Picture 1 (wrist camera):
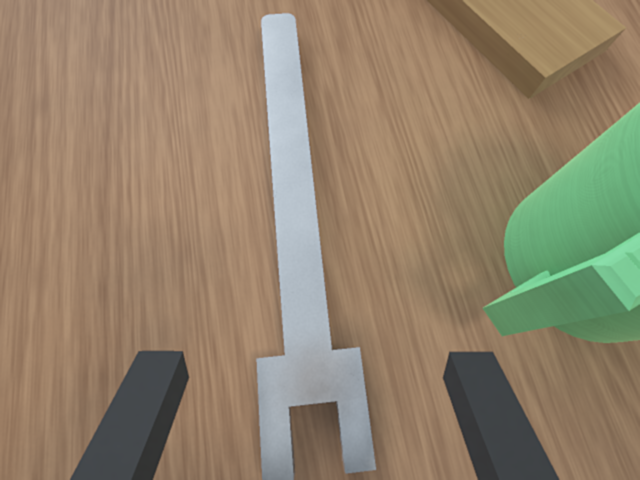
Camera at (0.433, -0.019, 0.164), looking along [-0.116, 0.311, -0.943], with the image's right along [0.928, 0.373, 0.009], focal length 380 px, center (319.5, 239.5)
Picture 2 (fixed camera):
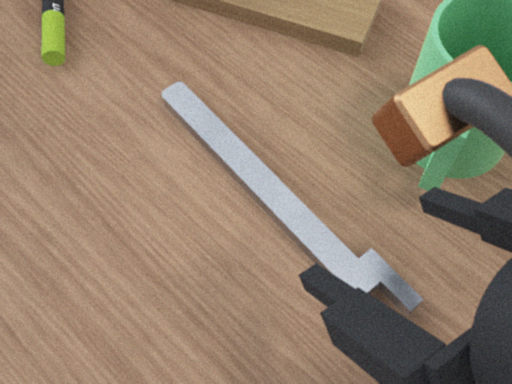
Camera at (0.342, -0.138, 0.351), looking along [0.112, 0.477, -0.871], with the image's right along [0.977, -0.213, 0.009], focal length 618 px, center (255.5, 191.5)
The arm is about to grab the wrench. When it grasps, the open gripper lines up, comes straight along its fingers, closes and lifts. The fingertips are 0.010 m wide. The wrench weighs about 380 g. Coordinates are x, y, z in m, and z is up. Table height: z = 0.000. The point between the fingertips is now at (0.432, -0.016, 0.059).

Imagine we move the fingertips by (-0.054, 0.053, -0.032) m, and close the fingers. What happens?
The fingers miss it, and close on air.
